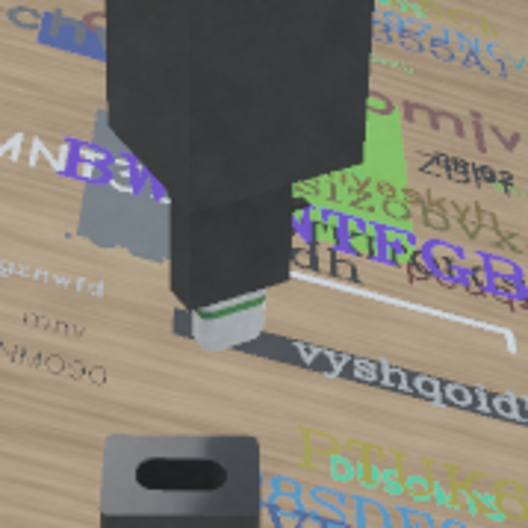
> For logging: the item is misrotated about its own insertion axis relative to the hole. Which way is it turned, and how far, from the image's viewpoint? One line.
counterclockwise 28 degrees

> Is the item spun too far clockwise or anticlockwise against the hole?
anticlockwise

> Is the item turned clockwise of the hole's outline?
No.

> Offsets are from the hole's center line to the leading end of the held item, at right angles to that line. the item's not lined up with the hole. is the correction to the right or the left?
to the left

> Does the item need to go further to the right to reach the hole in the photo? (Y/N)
N

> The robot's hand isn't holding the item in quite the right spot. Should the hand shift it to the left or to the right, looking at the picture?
It should shift it to the left.

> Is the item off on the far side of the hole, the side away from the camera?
Yes

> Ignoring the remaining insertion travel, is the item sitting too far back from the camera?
Yes.
